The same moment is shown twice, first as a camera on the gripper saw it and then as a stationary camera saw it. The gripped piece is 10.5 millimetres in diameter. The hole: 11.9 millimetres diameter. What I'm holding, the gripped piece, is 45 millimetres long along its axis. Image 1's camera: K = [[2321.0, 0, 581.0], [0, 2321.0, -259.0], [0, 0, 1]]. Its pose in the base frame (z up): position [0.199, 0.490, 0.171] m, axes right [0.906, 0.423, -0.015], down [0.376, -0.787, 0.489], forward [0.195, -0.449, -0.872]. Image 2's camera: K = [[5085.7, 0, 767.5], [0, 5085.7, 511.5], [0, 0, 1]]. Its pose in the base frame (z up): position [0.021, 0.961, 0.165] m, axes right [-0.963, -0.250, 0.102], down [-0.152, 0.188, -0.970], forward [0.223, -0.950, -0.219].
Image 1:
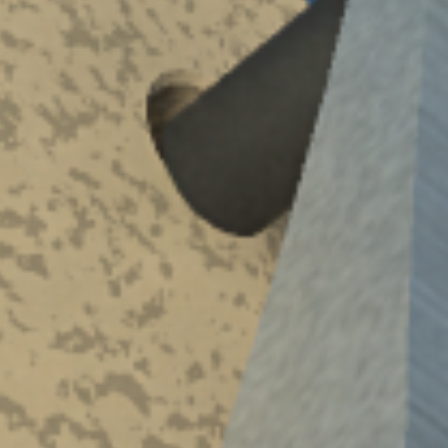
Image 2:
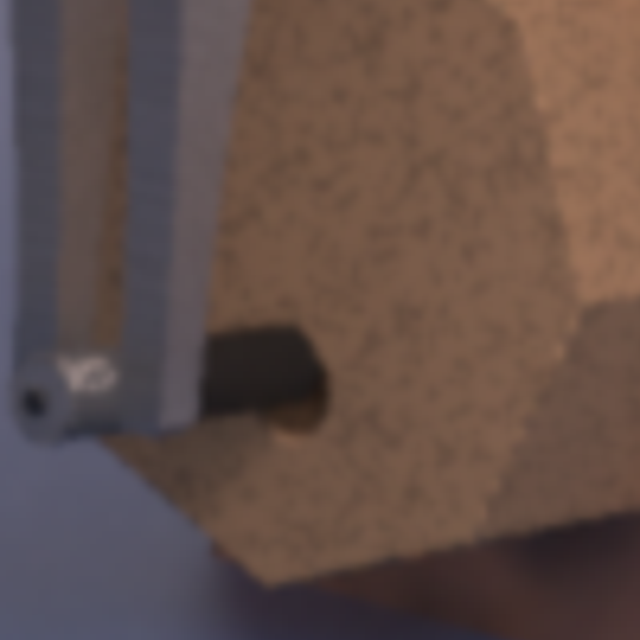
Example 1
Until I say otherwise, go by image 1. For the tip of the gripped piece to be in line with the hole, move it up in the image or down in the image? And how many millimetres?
1.6 mm up

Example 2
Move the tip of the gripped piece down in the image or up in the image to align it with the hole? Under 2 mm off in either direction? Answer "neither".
neither

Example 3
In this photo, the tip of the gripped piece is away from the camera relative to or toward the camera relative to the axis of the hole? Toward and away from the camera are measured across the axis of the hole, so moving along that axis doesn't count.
Toward

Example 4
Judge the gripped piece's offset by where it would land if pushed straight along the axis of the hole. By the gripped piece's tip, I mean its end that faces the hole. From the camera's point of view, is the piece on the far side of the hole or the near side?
The near side

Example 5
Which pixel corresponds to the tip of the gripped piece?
[214, 176]

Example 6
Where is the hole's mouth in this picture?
[216, 146]

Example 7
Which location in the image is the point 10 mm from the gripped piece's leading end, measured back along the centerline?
[308, 101]

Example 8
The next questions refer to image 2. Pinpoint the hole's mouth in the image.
[289, 389]

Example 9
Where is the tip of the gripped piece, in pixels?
[289, 364]

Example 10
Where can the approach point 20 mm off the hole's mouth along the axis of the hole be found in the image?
[180, 406]

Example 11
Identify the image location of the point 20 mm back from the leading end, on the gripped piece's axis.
[179, 380]

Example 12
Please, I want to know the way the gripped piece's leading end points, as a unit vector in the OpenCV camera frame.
[0.58, -0.12, 0.81]

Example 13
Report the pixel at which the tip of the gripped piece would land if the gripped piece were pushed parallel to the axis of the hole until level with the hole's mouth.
[289, 364]

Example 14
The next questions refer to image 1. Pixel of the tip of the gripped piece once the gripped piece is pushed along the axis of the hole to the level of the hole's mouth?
[213, 177]
